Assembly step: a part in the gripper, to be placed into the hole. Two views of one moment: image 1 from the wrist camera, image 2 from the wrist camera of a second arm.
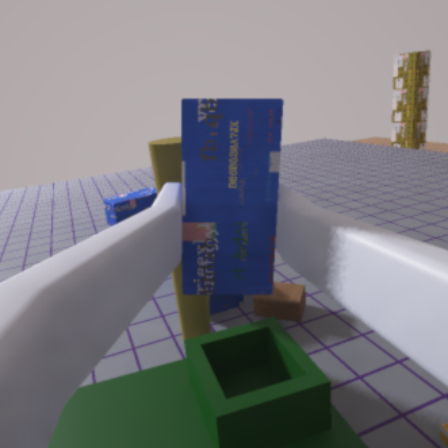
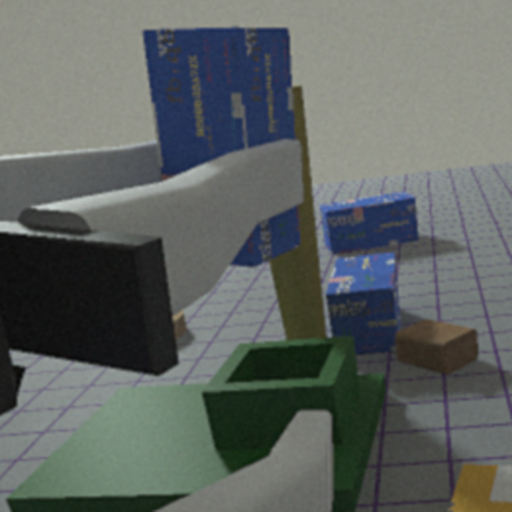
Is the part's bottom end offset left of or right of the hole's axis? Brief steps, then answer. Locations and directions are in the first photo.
Tip at (223,275), hole at (249,358)
Gap along the axis ≈ 36.4 mm
Pushed straight in, it lands at (231,363)
Its miss has a component of 18.8 px left
Scale that way ≈ 2.69 px/mm
Offset = 18.8 / 2.69 = 7.0 mm
=> Left
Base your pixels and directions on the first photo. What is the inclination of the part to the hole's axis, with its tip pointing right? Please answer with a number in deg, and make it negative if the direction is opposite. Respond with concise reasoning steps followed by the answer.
Tip at (223,275)
50 mm back along its center line: (226,130)
If it were straight, that would be at (210,131)
The difference has a component of 16.3 px right
At about 3.2 px/mm, that's 16.3 / 3.2 = 5.1 mm
Its rear end leans asin(5.1 / 50) = 6° that way, so its tip points left
=> -6
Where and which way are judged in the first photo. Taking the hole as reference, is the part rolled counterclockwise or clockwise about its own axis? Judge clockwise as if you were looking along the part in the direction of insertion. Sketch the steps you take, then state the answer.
Across its tip, its midline runs from (184,275) to (262,275)
Matched to the hole, that would run from (185,280) to (259,271)
So it's rolled about 15° clockwise
=> Clockwise
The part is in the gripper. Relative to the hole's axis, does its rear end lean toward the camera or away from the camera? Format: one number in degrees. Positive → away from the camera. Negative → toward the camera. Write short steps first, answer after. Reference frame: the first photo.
If it were straight, the part would be seen about 62° from end-on
It's seen about 64° from end-on
Its rear end leans 64 - 62 = 2° away from the camera, so its tip points toward the camera
=> 2
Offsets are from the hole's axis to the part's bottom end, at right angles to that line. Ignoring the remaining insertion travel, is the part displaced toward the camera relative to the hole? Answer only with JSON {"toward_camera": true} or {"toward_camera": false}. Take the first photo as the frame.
{"toward_camera": true}
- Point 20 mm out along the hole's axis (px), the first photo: (246,311)
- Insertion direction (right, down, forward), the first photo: [0.10, 0.96, 0.26]
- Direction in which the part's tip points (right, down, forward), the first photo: [0.00, 0.97, 0.23]
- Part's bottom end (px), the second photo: (238,252)
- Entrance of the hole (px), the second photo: (281,362)
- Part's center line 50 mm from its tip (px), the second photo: (221,68)
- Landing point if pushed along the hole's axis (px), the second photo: (259,363)
